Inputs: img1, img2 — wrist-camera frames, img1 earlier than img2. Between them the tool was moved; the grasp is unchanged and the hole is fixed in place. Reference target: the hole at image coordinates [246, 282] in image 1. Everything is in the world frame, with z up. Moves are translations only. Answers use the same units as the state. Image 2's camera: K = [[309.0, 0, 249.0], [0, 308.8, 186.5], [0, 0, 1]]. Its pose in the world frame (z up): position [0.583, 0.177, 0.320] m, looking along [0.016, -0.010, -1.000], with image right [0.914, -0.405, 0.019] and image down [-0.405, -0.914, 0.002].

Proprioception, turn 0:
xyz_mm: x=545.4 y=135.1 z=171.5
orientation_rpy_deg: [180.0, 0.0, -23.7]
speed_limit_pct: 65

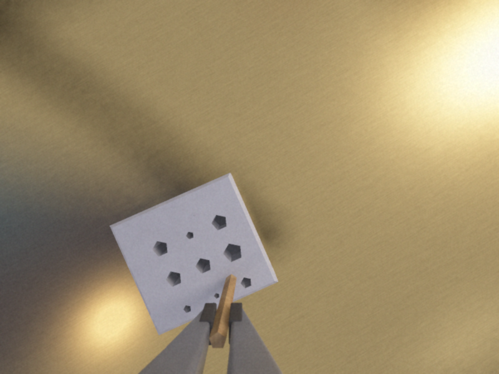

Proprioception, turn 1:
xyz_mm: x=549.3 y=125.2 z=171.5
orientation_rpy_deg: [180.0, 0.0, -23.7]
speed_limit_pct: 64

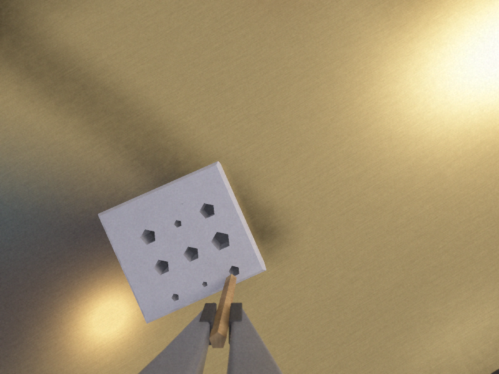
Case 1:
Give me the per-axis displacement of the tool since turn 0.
x=3.9 y=-9.9 z=0.0
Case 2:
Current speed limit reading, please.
64%
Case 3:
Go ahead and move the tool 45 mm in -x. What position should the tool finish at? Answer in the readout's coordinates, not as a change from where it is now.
x=504.3 y=125.2 z=171.5
